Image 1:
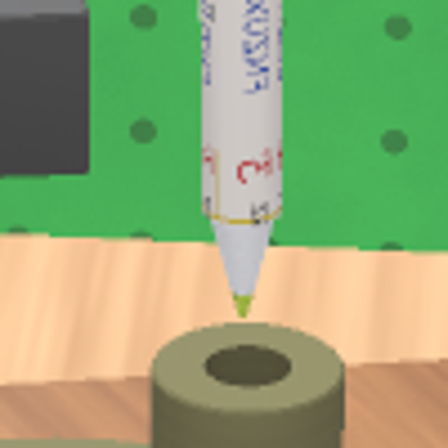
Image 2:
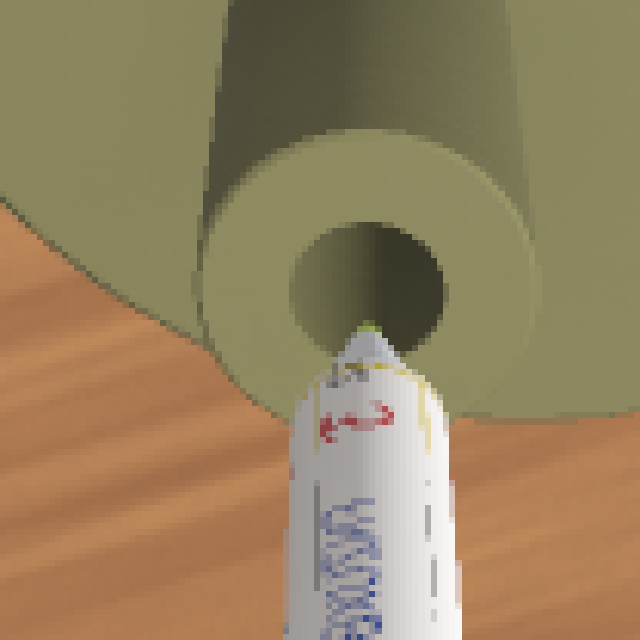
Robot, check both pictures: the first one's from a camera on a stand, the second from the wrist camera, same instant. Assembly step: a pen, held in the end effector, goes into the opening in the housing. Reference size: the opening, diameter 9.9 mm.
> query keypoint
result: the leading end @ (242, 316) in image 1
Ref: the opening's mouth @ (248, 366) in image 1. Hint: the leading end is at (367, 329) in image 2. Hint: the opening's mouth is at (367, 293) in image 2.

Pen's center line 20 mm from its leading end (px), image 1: (242, 155)
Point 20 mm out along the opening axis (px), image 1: (250, 207)
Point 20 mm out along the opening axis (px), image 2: (367, 446)
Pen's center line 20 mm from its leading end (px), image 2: (370, 485)
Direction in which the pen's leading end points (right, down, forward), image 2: [-0.08, -0.53, 0.85]
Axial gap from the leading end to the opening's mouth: 6.4 mm
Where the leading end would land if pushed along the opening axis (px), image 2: (367, 283)
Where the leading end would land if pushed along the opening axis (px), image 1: (242, 366)
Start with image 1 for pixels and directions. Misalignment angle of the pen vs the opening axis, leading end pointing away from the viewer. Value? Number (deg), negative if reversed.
-0.4
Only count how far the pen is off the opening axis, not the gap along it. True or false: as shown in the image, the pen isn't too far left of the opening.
False
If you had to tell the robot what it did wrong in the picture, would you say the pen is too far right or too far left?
I'd say it's too far left.
